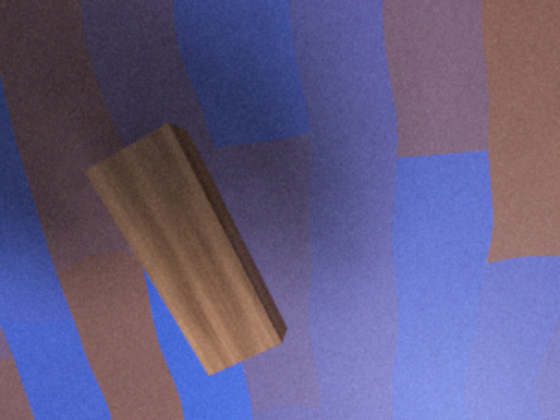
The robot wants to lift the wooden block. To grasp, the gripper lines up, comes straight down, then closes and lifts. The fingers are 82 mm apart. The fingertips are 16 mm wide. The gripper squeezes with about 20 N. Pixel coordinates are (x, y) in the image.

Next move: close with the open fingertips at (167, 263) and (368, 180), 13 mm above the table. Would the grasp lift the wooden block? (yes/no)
no
